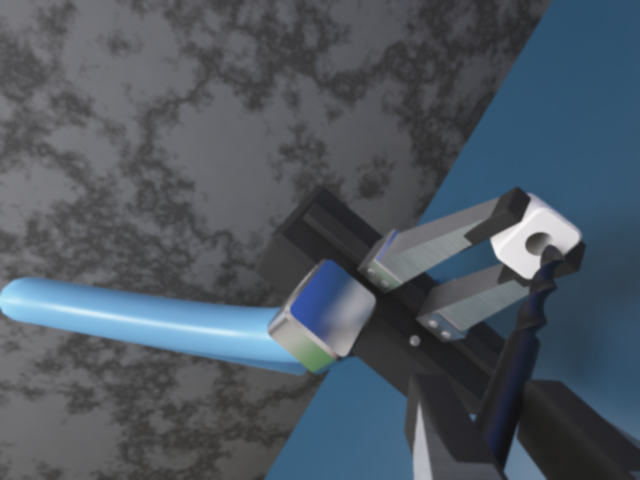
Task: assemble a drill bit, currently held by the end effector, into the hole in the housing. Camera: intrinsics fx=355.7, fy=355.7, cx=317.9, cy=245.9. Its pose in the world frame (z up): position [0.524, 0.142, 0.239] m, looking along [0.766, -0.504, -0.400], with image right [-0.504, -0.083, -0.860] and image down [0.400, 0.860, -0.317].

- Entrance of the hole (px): [539, 244]
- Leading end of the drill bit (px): [555, 252]
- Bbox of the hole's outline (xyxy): [525, 231, 554, 256]
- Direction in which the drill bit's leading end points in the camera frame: [0.60, -0.43, 0.67]
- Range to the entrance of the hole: 12.6 cm
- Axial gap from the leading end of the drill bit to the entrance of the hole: 1.5 mm
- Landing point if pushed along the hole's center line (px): [553, 250]
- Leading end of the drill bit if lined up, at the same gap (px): [540, 245]
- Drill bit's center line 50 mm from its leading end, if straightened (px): [638, 353]
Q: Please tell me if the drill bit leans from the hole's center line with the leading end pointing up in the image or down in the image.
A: Up
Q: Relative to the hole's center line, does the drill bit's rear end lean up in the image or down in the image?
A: Down
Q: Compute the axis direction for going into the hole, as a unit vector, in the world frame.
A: [0.40, -0.75, -0.52]
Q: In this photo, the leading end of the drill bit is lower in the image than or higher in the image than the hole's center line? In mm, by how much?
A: Lower, 1.7 mm
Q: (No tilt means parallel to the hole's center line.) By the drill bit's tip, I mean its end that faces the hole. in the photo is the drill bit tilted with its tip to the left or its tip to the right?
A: right
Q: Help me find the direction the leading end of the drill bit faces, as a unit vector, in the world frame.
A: [0.04, -0.76, -0.65]
